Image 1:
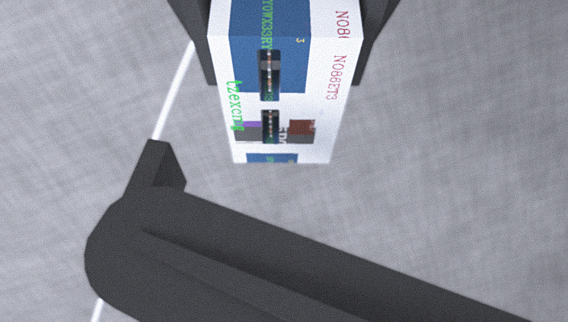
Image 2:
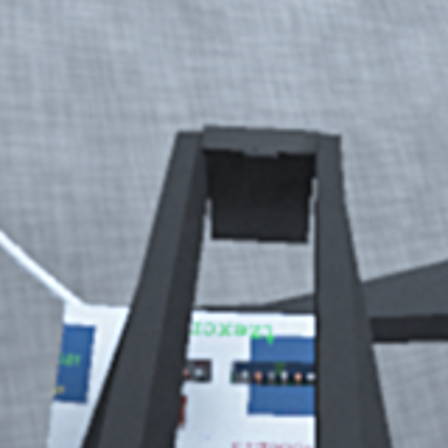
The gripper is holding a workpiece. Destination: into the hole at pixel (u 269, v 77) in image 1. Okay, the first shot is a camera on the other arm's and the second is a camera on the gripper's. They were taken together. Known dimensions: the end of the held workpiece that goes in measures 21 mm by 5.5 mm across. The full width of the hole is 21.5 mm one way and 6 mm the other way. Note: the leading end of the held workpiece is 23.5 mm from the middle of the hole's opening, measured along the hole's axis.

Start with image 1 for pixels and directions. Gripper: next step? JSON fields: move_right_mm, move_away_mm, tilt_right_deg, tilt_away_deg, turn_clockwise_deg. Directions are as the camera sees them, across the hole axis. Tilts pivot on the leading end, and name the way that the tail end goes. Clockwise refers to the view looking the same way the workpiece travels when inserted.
{"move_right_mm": 23.5, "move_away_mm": -8.4, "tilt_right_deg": 12, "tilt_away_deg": -1, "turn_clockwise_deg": -1}
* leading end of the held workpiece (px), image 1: (169, 161)
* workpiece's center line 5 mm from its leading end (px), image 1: (162, 179)
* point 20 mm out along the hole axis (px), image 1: (267, 142)
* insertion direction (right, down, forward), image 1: [0.00, -0.89, 0.46]
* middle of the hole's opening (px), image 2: (277, 373)
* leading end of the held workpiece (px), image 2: (260, 233)
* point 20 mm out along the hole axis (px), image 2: (276, 347)
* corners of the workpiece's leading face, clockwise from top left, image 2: (212, 220), (309, 225), (309, 246), (210, 241)
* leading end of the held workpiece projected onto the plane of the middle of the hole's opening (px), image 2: (263, 274)
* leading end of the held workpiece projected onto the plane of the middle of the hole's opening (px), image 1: (181, 86)
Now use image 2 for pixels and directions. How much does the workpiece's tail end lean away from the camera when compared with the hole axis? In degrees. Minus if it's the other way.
11.6
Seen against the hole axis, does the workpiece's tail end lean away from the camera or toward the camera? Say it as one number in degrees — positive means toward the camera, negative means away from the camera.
-11.6
